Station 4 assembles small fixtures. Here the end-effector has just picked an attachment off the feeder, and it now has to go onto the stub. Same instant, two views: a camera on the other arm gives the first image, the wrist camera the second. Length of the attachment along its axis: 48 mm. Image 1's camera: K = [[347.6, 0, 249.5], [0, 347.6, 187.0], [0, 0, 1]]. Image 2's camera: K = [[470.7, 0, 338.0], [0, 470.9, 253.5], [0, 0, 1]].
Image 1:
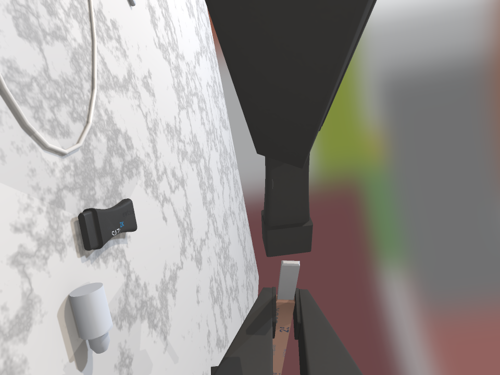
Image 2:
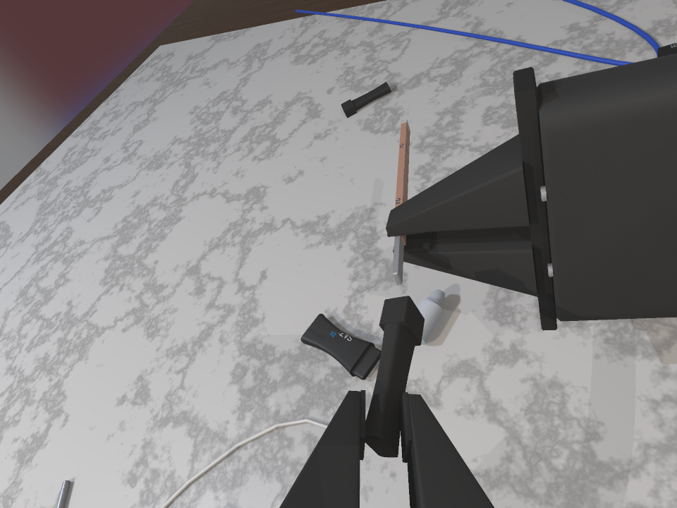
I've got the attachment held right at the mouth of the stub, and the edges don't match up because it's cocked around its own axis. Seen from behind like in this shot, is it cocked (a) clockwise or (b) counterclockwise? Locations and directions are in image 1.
b

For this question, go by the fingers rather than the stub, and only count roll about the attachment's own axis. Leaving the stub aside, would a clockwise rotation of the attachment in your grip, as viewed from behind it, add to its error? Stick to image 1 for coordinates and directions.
No

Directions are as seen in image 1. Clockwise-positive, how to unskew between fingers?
+31°

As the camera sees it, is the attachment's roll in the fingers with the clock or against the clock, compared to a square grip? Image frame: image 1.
against the clock

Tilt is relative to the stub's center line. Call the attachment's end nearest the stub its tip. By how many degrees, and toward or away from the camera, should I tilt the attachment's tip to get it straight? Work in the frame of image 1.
7 degrees, away from the camera.

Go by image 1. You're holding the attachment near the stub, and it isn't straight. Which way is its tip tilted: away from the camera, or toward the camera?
toward

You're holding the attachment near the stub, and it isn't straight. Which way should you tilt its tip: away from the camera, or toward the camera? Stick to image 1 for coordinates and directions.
away

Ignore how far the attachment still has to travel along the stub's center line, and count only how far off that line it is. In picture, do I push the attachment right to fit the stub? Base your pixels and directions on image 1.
Yes

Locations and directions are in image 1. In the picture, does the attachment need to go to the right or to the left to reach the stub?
It needs to go to the right.

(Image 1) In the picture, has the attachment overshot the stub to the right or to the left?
It has overshot to the left.

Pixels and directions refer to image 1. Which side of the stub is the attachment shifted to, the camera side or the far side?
The camera side, 2.8 mm.

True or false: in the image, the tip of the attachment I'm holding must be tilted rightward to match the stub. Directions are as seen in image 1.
False
